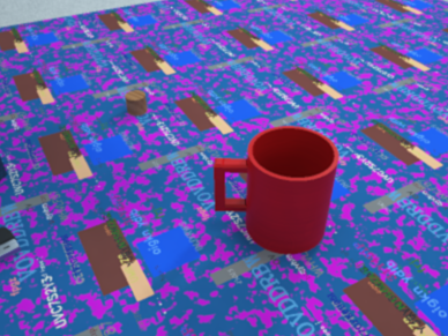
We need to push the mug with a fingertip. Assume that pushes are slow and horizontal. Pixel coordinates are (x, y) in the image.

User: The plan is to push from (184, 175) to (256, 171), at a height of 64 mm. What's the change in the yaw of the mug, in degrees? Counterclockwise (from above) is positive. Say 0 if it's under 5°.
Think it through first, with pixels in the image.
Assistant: In the image, it goes mostly right.
The center of mass is at (281, 194). Projected to the push's height, it's at (283, 170).
The push's line passes through the center of mass.
Pushing right, through the center of mass, slides it with almost no turn.
Answer: 0
